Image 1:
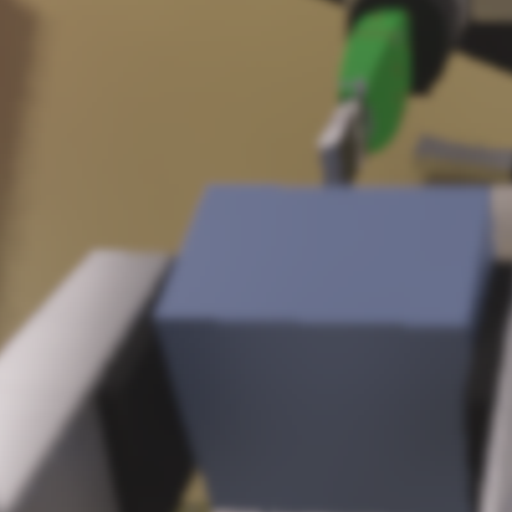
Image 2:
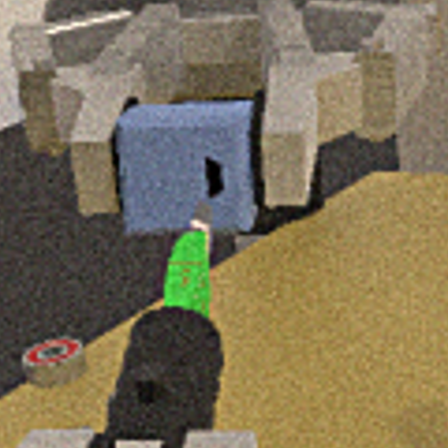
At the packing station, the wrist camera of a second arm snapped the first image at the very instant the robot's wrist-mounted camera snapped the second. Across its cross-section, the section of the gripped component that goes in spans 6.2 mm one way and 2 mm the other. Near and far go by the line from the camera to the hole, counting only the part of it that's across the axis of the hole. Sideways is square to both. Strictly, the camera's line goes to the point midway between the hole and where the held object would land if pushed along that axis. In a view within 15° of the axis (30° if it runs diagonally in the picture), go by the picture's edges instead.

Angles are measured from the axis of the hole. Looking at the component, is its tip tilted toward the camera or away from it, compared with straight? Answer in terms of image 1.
toward
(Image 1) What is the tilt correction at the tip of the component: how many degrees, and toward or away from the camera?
12° away from the camera
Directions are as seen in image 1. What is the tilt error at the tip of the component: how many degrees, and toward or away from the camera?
12° toward the camera
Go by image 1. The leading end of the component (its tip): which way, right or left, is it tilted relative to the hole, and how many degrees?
Left, 4°
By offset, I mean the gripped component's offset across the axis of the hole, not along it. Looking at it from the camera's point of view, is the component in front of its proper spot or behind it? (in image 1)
behind
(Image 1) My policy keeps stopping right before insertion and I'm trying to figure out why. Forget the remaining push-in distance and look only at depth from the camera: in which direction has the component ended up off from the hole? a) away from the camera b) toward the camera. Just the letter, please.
a
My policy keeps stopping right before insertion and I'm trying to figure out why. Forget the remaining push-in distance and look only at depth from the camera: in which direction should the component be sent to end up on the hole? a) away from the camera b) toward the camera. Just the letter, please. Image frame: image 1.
b
